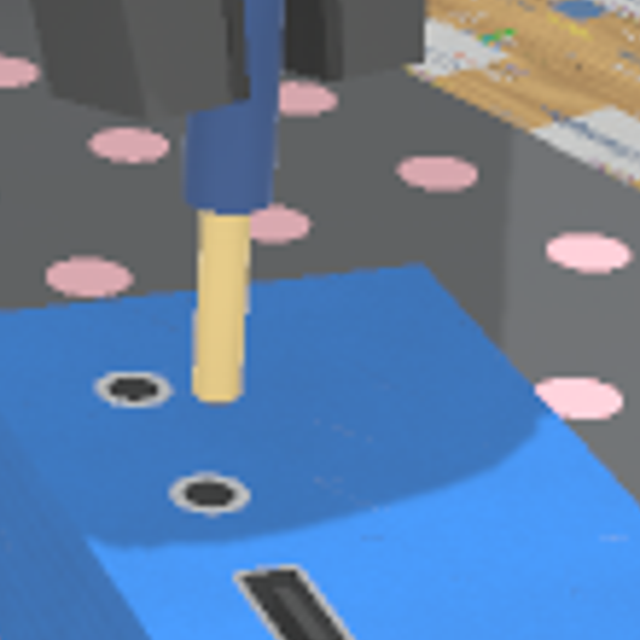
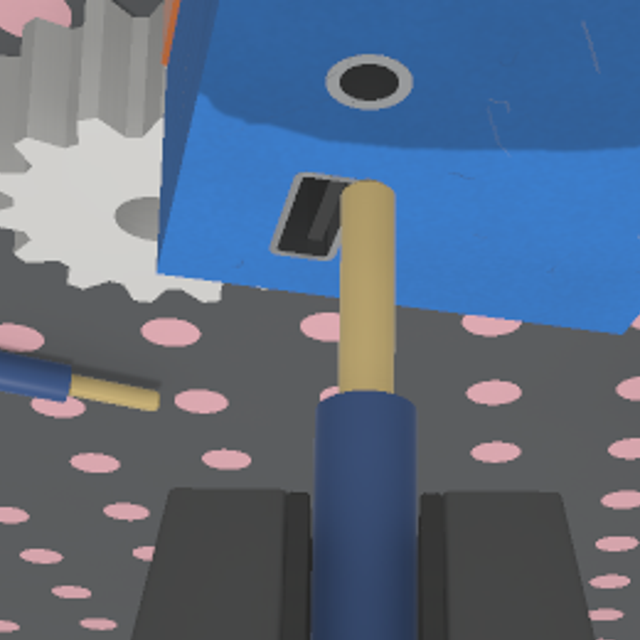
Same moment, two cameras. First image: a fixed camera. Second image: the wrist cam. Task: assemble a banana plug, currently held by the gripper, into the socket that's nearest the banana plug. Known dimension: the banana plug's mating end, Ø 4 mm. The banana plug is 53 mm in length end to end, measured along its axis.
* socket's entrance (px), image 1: (209, 494)
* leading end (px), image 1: (216, 397)
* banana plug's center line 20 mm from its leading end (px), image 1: (228, 173)
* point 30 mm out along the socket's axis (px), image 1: (227, 161)
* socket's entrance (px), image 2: (369, 82)
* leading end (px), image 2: (368, 189)
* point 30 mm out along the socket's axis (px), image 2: (365, 449)
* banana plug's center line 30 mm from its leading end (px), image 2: (364, 572)
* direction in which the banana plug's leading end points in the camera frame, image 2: [0.01, -0.96, 0.27]
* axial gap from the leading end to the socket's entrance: 9.1 mm
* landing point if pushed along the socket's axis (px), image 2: (369, 83)
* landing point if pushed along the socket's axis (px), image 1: (210, 495)
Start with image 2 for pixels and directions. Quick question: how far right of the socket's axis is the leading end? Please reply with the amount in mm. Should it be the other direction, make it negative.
0.0
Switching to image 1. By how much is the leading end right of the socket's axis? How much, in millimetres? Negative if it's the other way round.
0.1
